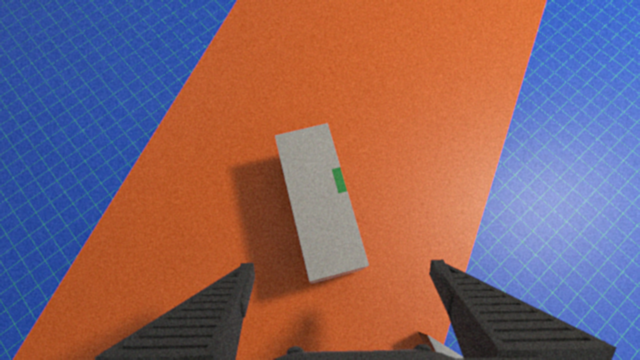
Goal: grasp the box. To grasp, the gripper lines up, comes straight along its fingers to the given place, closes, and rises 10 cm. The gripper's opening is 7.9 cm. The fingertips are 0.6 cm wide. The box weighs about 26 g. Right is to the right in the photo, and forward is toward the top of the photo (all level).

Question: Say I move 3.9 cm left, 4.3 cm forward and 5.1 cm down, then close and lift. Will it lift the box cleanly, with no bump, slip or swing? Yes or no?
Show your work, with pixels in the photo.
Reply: Open fingertips: [210, 204] and [337, 202]
Their height above the table: 1.5 cm
Way in: a finger hits the box at [342, 233].
Answer: No

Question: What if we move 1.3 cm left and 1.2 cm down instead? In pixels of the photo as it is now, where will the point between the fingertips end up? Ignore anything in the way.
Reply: [313, 270]
